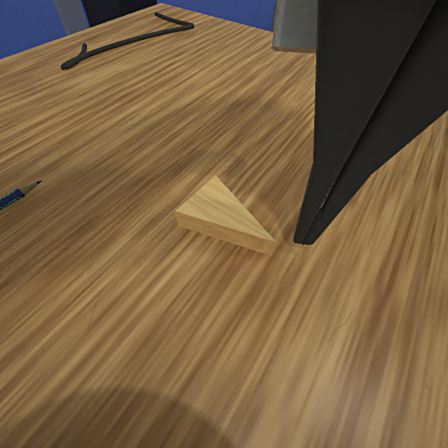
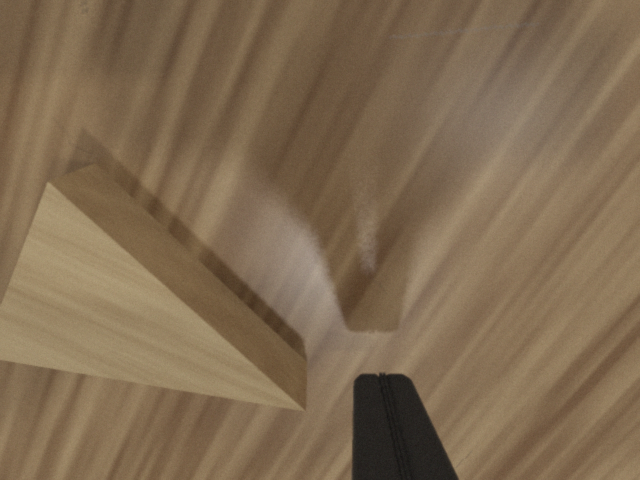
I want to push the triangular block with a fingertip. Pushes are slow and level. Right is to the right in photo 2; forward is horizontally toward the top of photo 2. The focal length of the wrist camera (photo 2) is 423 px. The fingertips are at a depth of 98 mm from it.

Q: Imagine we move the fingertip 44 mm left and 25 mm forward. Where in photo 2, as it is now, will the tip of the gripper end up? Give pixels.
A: (180, 285)

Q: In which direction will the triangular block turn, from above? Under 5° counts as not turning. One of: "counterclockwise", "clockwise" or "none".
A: none

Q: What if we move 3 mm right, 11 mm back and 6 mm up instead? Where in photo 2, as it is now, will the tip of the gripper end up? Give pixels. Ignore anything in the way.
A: (395, 437)

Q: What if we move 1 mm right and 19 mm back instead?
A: (380, 441)

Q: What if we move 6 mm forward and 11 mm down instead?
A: (376, 332)

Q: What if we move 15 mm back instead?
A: (378, 428)
